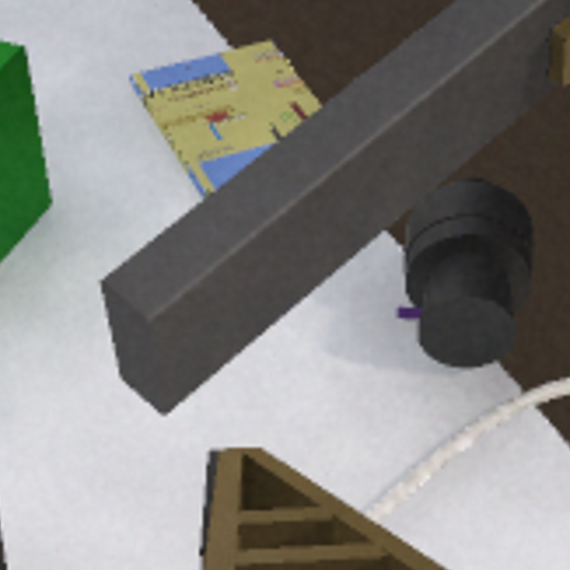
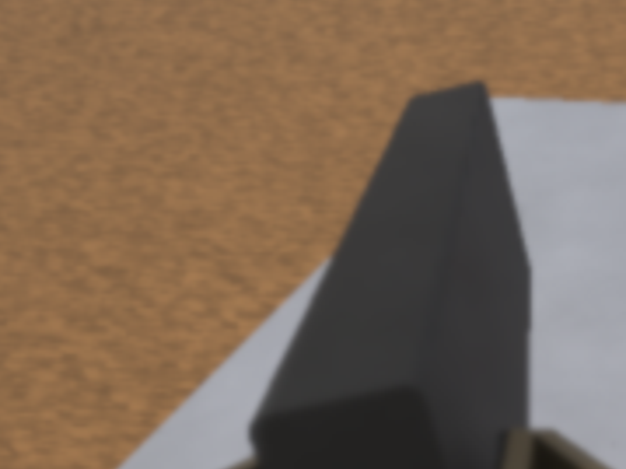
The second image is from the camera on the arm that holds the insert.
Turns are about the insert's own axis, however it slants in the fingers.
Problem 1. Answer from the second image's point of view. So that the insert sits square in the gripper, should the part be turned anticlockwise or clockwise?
clockwise
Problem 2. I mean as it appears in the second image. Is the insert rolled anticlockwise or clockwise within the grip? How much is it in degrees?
9° anticlockwise
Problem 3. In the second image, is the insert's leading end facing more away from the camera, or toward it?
away
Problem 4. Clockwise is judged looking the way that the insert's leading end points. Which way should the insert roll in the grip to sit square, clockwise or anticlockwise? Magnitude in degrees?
9° clockwise
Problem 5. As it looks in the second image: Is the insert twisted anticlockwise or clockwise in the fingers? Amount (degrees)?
9° anticlockwise
